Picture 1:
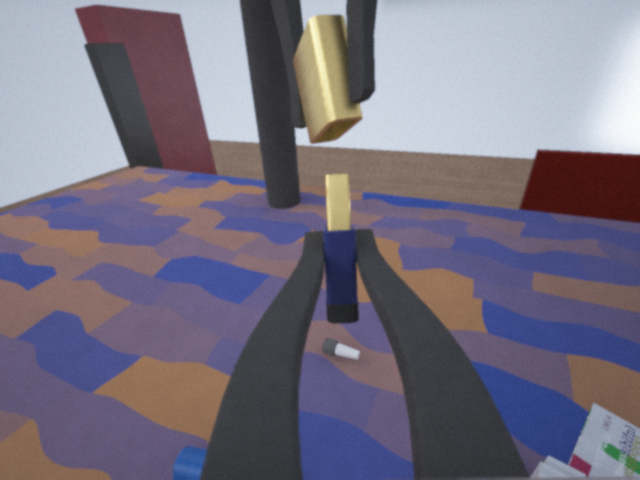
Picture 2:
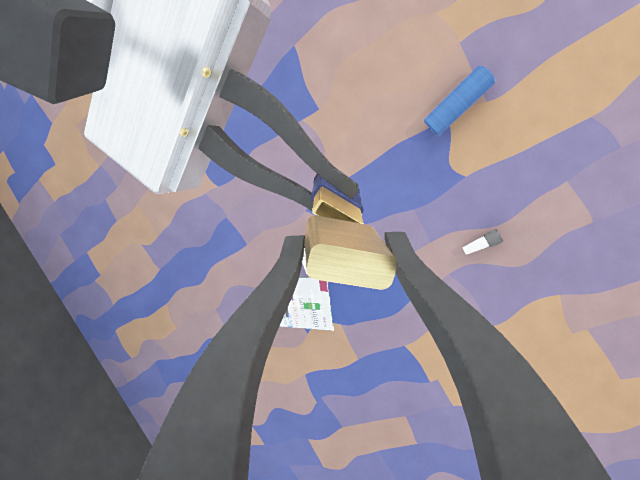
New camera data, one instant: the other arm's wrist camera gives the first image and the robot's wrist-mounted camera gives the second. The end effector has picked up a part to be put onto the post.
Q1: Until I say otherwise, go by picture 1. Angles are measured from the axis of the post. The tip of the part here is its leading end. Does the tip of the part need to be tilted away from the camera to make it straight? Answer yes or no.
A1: yes
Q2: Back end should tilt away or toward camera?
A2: toward
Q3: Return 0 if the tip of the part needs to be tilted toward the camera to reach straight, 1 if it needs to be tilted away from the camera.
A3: 1
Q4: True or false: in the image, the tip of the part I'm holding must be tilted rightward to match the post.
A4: False
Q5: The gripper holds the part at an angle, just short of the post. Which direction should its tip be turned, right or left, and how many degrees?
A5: Left, 9 degrees
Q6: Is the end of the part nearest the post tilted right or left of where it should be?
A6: right
